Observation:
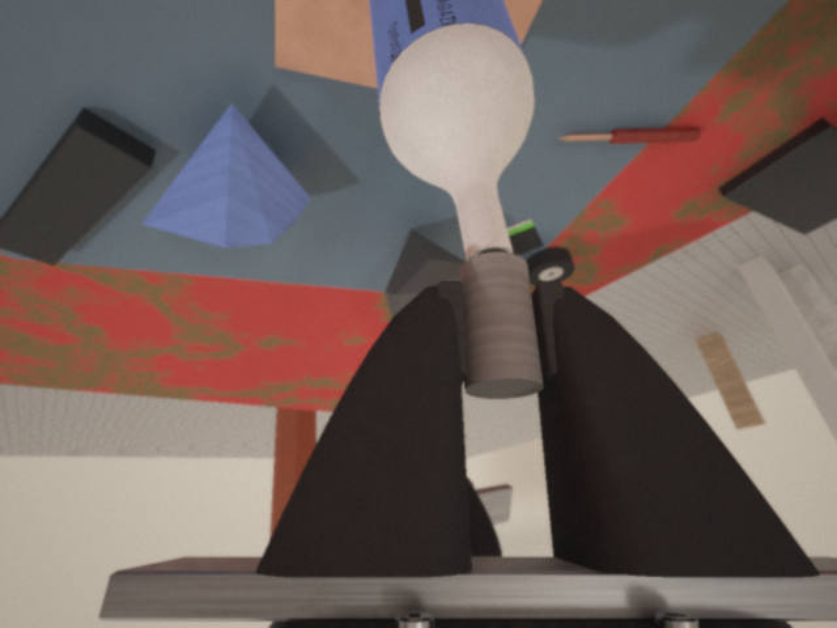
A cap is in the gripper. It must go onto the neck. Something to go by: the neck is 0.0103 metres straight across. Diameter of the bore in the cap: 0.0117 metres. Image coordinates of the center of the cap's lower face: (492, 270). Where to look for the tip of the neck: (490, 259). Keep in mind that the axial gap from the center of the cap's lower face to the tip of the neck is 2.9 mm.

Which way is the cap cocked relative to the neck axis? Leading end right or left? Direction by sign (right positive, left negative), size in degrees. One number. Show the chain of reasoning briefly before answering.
Leading end at (492, 270)
20 mm back along its center line: (500, 355)
If it were straight, that would be at (511, 353)
The difference has a component of 11.6 px left
At about 5.08 px/mm, that's 11.6 / 5.08 = 2.3 mm
Its rear end leans asin(2.3 / 20) = 7° that way, so its leading end points right
Answer: 7
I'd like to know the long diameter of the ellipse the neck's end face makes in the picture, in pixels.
47 px
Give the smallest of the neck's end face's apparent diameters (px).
25 px
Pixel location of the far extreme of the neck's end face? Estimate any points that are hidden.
(492, 271)
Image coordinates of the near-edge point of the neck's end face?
(487, 246)
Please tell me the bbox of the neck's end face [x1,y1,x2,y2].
[467, 245, 513, 272]
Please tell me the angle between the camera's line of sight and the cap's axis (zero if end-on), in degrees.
59°
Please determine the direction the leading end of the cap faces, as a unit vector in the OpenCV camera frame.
[0.00, -0.90, 0.43]
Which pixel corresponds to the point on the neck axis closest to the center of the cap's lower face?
(492, 270)
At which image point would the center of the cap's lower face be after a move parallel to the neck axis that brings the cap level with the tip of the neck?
(490, 259)
